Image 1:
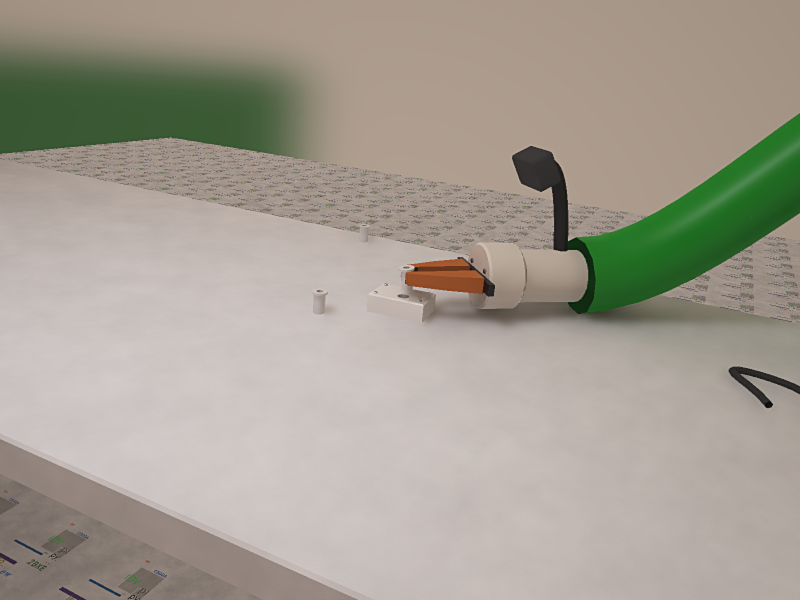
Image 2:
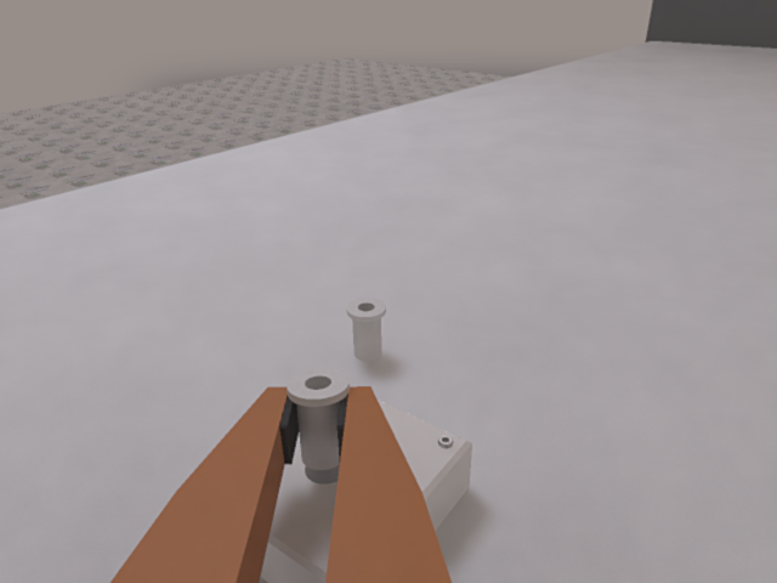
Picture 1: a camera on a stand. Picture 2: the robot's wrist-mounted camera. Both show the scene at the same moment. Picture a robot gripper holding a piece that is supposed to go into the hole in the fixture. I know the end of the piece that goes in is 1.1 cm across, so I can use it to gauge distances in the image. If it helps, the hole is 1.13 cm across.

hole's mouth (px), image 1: [403, 296]
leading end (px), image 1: [407, 288]
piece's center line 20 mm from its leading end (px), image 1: [406, 268]
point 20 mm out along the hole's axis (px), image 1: [405, 276]
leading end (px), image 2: [323, 456]
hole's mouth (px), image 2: [326, 467]
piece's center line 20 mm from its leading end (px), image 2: [318, 386]
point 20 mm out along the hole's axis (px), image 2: [320, 408]
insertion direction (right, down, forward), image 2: [0.01, 0.88, 0.48]
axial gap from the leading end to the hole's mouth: 7.6 mm
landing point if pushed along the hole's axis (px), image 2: [325, 477]
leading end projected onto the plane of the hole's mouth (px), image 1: [406, 296]
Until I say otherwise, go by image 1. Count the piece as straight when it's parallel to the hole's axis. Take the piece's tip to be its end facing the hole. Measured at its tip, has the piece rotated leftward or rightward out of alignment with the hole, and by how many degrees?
Rightward, 7°
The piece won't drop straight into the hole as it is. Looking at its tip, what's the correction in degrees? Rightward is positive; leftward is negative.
-7°
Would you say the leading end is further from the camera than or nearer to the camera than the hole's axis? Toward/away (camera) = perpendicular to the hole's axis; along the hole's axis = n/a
further
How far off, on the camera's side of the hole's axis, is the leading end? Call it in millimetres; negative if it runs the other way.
-1.2
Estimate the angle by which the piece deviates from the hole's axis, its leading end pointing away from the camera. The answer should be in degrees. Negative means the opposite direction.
3
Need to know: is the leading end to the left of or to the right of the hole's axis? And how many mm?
right, 3.3 mm
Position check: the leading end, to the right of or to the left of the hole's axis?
right
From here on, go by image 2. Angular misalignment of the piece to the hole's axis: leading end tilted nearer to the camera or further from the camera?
nearer
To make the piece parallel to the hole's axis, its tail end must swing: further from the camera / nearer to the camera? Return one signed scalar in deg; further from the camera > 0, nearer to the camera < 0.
-8
